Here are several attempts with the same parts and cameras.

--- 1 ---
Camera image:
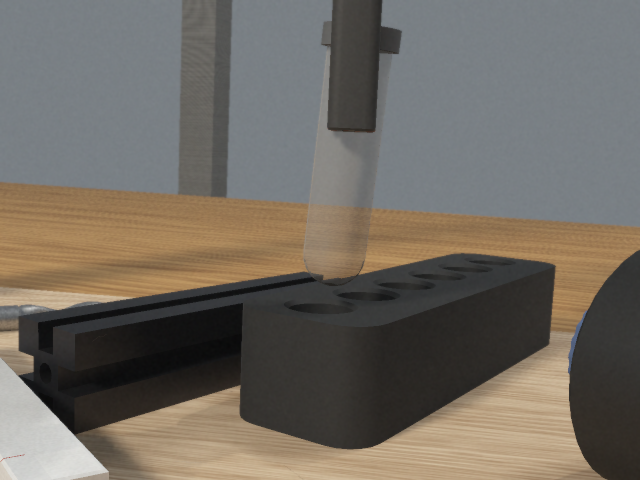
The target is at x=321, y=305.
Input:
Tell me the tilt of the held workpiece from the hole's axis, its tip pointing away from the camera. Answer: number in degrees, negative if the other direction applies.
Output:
4
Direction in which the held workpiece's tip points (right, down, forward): [-0.12, 0.97, 0.19]

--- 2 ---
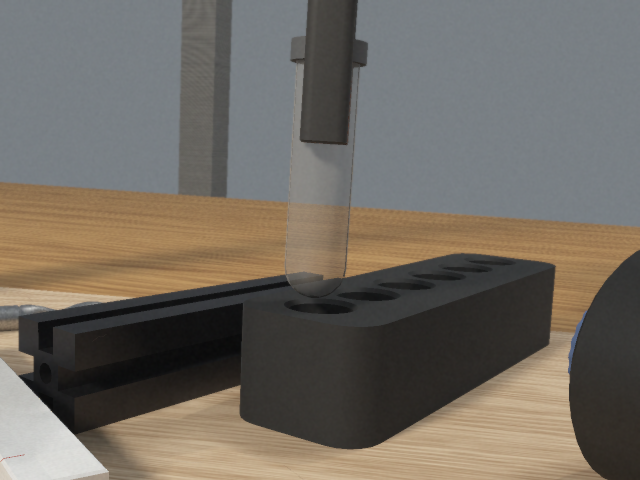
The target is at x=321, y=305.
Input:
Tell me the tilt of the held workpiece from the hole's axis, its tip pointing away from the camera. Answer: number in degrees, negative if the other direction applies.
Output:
0
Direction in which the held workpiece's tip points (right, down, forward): [-0.06, 0.99, 0.12]

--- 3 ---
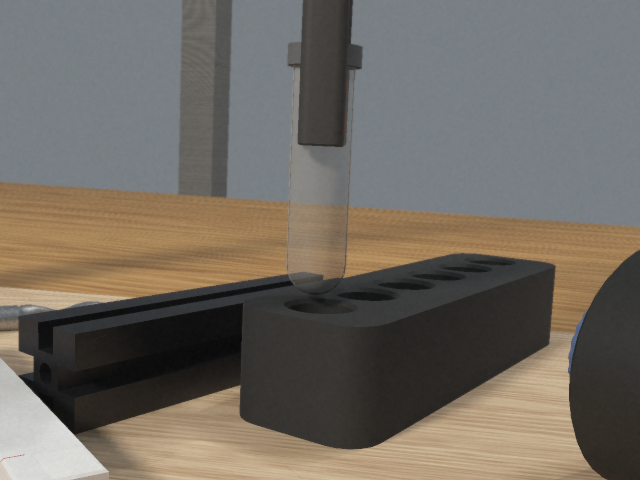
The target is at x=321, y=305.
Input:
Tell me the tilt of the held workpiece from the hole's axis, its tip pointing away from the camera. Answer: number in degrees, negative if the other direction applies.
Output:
1
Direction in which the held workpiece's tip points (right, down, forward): [-0.04, 0.99, 0.14]

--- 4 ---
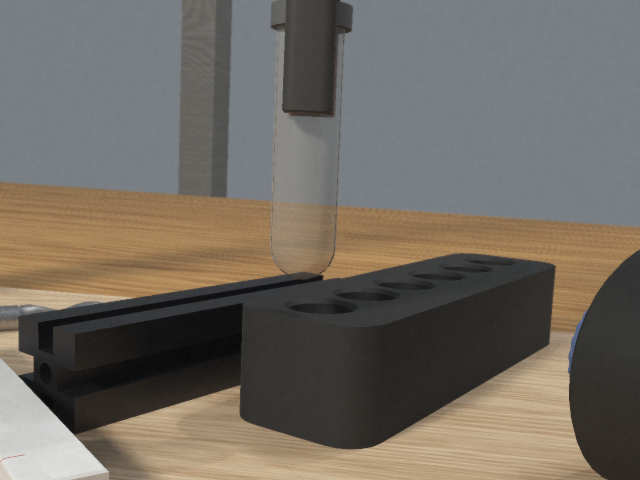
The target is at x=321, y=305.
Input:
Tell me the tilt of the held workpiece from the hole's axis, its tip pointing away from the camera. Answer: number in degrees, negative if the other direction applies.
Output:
0
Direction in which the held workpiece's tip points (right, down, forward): [-0.04, 0.99, 0.12]

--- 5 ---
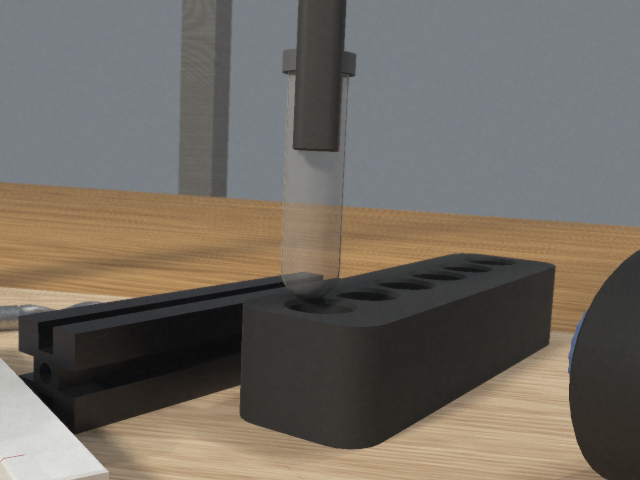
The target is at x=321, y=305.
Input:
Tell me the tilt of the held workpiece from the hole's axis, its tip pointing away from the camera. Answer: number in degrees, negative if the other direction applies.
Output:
-1
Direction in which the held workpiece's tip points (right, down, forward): [-0.04, 0.99, 0.11]

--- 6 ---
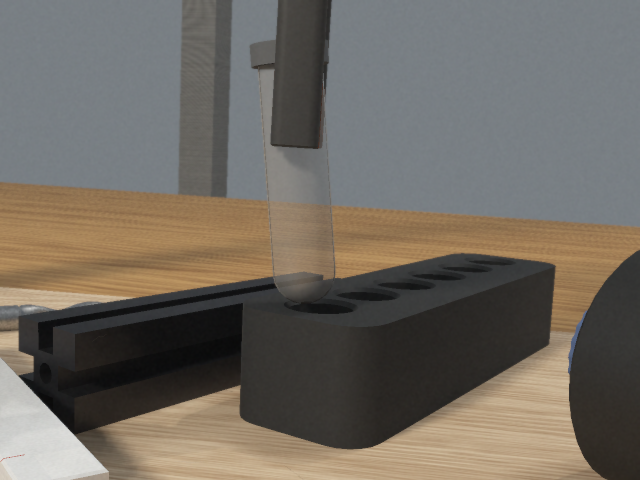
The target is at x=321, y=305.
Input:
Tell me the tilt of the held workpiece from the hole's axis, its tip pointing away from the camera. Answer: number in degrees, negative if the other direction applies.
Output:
0
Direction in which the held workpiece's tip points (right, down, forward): [0.06, 0.99, 0.13]

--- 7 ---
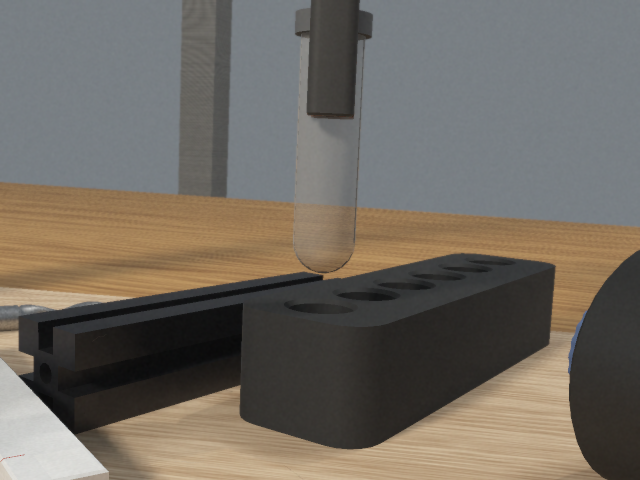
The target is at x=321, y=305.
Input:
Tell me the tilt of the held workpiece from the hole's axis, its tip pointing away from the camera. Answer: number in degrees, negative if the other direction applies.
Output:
0
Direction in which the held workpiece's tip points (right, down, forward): [-0.04, 0.99, 0.13]

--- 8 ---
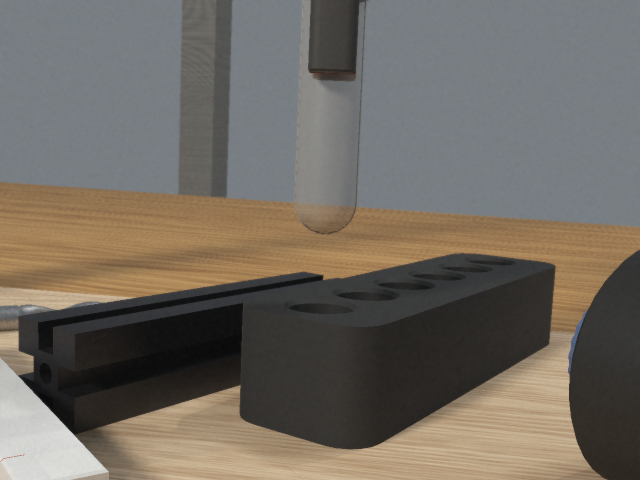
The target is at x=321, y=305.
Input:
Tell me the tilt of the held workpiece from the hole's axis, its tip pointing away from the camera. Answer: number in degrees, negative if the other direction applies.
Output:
-4
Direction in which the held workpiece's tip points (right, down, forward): [-0.04, 1.00, 0.07]
